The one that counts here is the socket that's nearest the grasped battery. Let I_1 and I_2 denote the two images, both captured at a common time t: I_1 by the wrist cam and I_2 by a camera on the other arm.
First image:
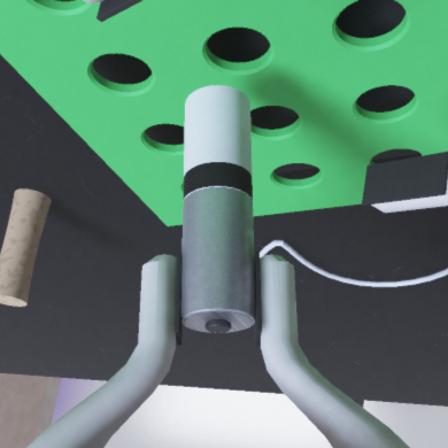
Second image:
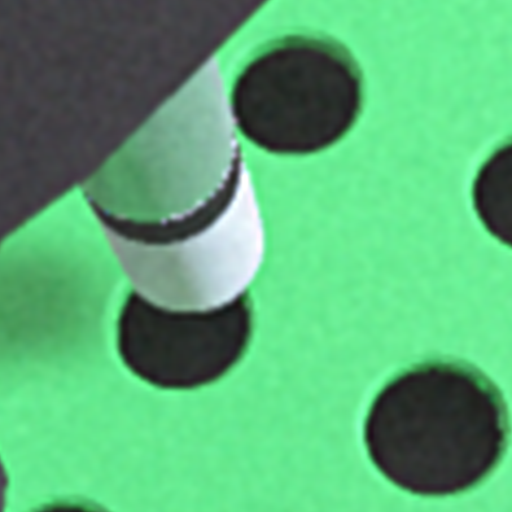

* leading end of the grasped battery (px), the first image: (217, 104)
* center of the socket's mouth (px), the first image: (238, 52)
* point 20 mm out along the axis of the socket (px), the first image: (235, 127)
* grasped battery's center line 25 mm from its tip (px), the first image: (218, 206)
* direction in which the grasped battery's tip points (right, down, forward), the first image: [0.00, -0.93, 0.38]
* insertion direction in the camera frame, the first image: [0.04, -0.94, 0.35]
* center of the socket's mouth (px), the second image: (179, 322)
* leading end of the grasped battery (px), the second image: (191, 244)
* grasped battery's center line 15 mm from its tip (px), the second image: (168, 185)
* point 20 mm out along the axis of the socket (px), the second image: (151, 248)
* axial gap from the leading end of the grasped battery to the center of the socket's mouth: 14.5 mm
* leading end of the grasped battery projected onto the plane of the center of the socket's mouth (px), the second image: (208, 297)
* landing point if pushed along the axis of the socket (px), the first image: (220, 50)

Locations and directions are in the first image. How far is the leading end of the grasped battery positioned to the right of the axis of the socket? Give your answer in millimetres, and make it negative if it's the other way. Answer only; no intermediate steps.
-4.1

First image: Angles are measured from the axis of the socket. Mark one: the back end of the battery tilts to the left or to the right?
right

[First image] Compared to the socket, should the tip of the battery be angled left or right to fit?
Right.

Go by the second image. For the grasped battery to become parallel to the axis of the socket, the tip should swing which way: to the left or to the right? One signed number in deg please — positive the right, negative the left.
-1
